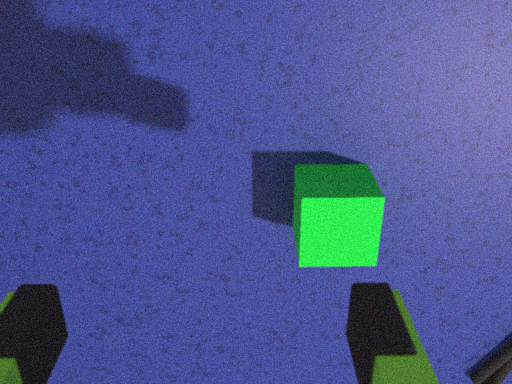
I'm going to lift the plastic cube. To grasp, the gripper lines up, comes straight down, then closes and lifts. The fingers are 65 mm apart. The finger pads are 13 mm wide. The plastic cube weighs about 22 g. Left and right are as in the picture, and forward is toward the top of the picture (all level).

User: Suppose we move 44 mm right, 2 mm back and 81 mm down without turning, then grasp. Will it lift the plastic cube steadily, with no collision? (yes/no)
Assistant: yes

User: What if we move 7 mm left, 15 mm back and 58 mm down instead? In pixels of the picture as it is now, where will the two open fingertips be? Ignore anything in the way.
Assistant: (106, 234) and (293, 233)

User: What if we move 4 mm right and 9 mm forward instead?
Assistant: (73, 278) and (367, 277)
